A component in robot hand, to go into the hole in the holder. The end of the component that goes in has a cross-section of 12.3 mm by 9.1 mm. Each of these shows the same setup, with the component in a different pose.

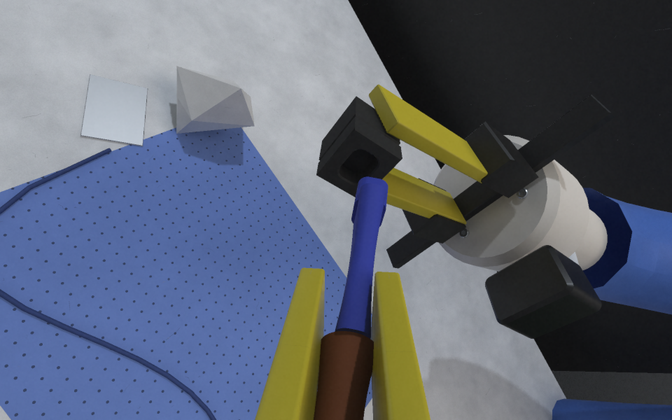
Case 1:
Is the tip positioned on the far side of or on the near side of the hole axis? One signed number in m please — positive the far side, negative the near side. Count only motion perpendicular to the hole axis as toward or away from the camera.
0.003
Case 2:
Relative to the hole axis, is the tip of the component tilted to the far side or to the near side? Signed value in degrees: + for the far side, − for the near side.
-5
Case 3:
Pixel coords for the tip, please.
(371, 191)
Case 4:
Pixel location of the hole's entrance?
(358, 167)
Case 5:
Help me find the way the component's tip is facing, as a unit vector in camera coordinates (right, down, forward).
[0.16, -0.72, 0.67]

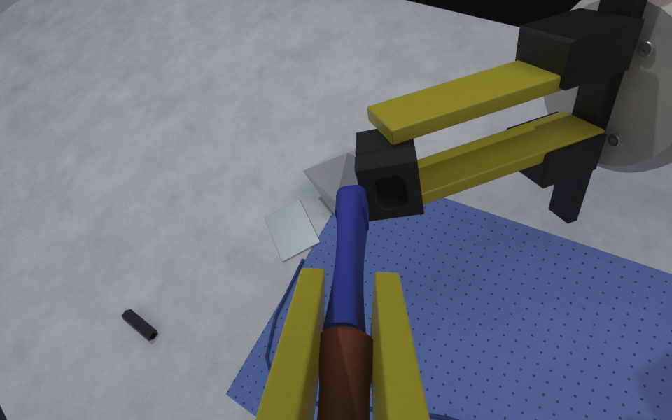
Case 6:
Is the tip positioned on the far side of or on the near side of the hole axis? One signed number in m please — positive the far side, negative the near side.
0.002
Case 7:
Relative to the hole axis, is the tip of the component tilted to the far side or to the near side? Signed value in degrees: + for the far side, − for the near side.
0
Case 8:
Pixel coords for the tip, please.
(353, 199)
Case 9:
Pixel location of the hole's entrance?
(391, 193)
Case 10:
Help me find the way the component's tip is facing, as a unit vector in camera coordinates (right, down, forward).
[0.06, -0.66, 0.75]

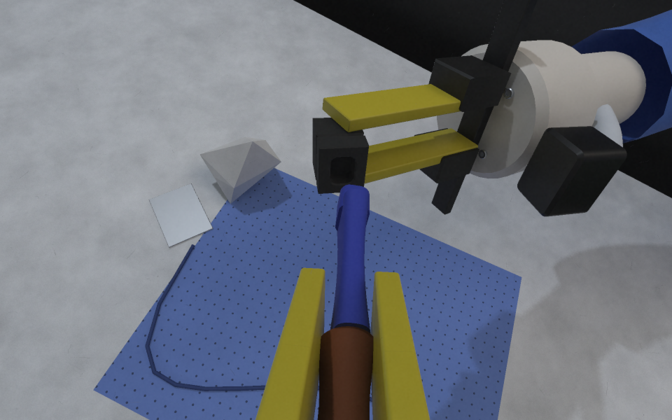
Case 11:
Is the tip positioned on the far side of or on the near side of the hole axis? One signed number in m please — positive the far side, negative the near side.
-0.008
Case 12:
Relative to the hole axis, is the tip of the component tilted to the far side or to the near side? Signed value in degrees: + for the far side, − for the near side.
4
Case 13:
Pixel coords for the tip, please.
(353, 199)
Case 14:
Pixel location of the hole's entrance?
(342, 171)
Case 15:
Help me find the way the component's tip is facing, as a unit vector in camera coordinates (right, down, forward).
[0.06, -0.66, 0.75]

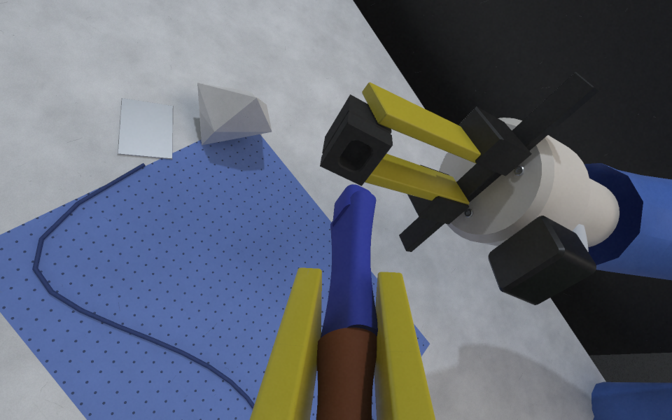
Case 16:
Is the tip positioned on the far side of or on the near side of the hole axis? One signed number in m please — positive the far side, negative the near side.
0.000
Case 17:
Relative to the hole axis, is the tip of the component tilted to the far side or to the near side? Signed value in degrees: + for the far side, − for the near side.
0
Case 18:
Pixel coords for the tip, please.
(353, 199)
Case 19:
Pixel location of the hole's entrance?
(355, 156)
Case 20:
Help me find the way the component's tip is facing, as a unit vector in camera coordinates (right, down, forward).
[0.06, -0.66, 0.75]

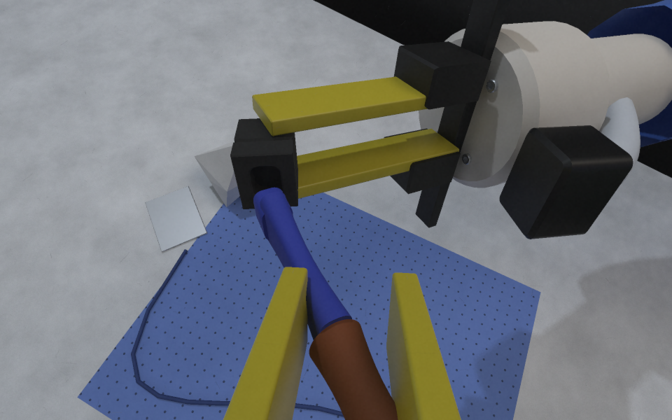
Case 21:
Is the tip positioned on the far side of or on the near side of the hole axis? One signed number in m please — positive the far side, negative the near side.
0.002
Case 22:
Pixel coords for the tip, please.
(268, 203)
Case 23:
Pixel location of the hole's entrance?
(266, 183)
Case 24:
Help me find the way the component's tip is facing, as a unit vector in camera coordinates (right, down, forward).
[-0.43, -0.62, 0.66]

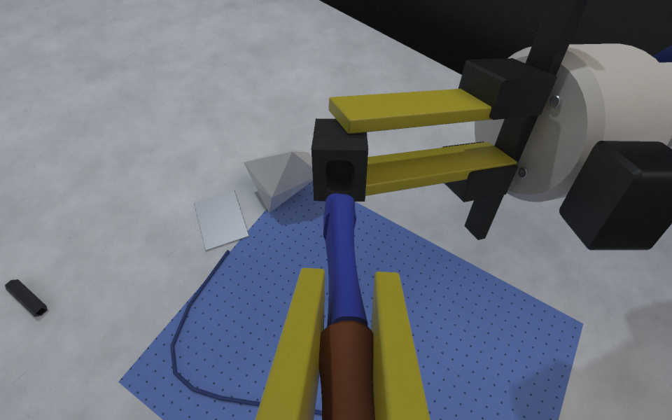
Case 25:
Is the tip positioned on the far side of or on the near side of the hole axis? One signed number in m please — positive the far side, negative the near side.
0.004
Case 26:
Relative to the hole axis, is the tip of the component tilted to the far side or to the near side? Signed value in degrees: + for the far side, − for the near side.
3
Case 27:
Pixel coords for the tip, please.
(338, 208)
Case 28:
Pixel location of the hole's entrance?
(339, 177)
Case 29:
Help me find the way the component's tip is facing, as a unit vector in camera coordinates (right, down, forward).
[-0.03, -0.59, 0.81]

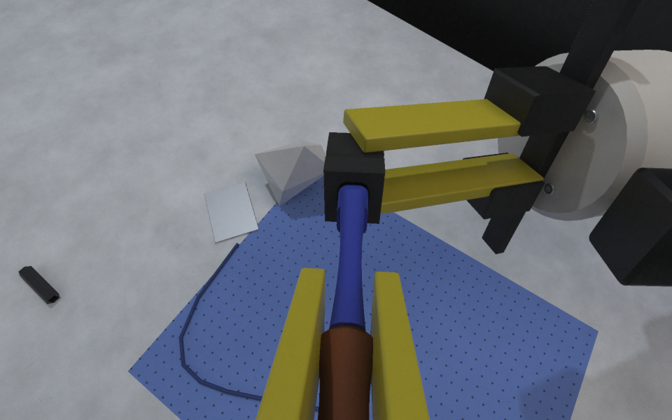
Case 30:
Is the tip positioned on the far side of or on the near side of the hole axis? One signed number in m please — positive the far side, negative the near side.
0.000
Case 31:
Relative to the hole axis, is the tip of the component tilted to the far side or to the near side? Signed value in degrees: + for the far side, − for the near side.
0
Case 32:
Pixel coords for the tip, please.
(353, 199)
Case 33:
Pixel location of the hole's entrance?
(353, 199)
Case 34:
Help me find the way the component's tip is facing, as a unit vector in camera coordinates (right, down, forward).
[0.06, -0.66, 0.75]

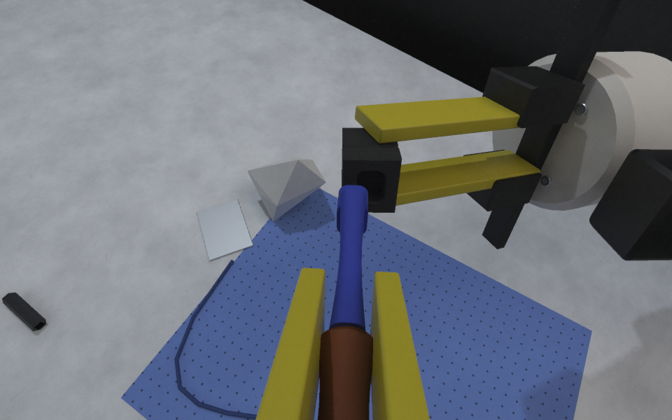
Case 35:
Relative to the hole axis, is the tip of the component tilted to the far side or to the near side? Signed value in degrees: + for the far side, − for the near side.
-3
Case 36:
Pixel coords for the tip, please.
(353, 199)
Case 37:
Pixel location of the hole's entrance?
(370, 187)
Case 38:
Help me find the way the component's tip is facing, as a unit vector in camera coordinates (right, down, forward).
[0.06, -0.66, 0.75]
